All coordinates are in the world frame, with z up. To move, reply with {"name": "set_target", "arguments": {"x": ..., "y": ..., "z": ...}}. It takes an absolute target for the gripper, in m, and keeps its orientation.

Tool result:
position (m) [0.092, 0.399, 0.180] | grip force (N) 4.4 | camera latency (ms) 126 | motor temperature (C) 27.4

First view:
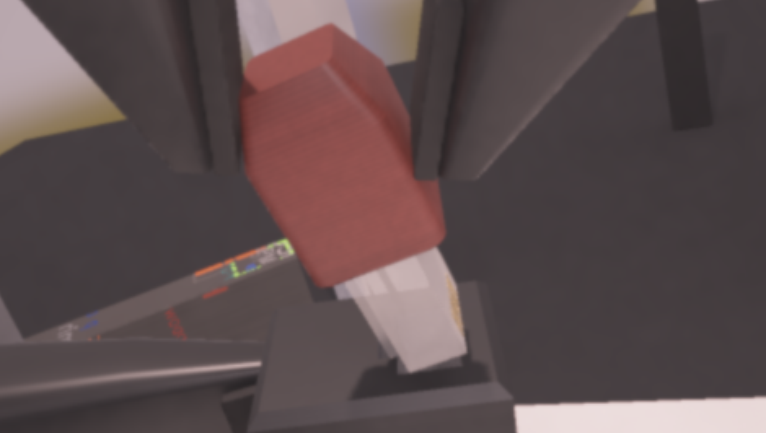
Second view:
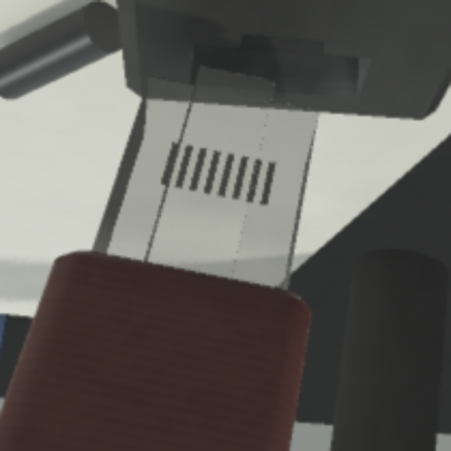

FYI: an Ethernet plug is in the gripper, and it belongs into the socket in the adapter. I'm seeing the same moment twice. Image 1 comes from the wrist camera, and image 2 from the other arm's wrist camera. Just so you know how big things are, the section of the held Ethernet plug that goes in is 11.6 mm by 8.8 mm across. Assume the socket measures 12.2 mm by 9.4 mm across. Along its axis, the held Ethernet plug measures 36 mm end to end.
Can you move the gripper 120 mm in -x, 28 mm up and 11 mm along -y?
{"name": "set_target", "arguments": {"x": -0.028, "y": 0.388, "z": 0.208}}
